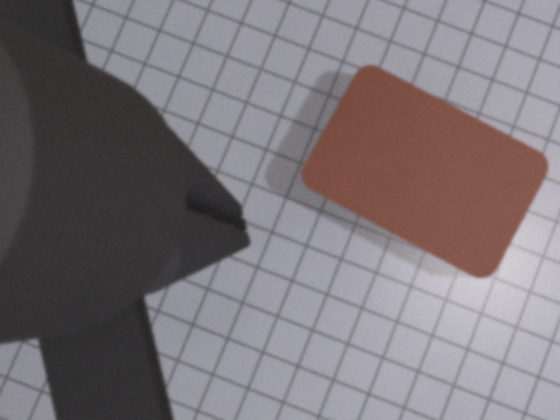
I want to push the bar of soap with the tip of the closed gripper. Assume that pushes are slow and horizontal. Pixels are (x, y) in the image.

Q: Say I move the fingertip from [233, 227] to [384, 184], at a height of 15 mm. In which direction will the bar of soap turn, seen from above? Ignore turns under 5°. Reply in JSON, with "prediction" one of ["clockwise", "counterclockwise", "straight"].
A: {"prediction": "clockwise"}
